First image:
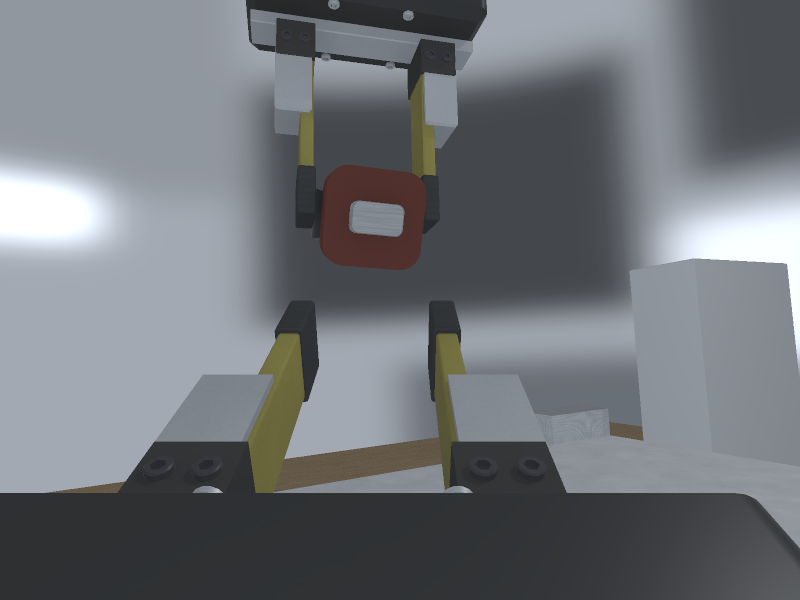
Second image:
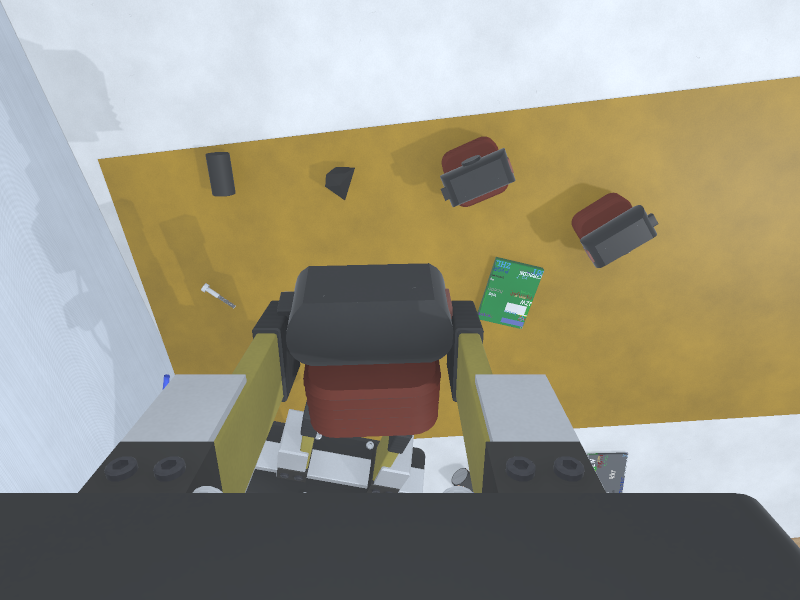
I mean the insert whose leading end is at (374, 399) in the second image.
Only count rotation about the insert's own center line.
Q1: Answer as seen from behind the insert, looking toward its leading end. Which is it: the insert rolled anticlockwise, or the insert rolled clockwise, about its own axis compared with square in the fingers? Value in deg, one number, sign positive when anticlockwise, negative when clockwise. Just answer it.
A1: +3
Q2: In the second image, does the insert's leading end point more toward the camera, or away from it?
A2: away
